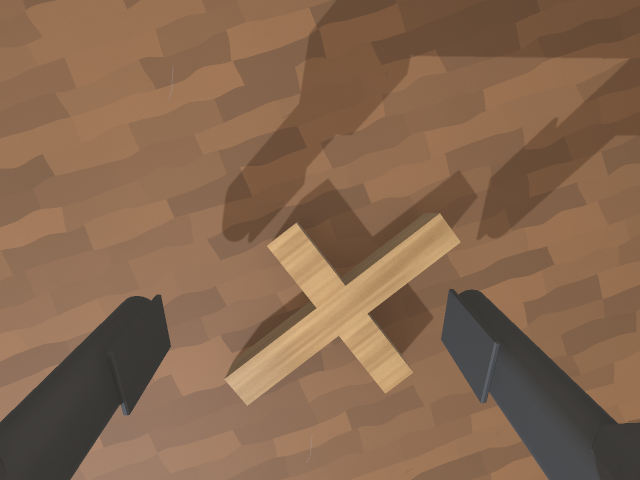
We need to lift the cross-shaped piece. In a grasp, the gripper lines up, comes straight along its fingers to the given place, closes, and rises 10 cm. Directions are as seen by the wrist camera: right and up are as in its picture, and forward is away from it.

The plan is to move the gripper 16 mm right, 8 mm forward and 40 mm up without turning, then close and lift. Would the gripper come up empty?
Yes.

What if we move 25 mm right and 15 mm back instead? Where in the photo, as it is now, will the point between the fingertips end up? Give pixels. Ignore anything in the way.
(390, 330)

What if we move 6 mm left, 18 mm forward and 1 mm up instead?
(294, 305)
